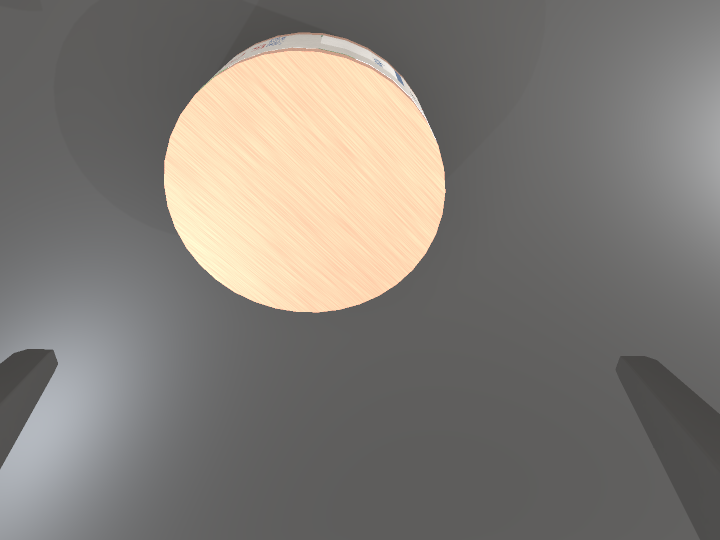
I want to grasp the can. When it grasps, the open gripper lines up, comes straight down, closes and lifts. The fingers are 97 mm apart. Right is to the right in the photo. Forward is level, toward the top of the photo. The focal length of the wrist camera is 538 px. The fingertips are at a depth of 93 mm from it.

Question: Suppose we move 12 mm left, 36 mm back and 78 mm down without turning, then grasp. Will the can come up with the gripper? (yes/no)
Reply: no

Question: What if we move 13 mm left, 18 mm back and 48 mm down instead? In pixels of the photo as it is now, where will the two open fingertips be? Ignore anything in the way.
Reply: (111, 289) and (477, 294)
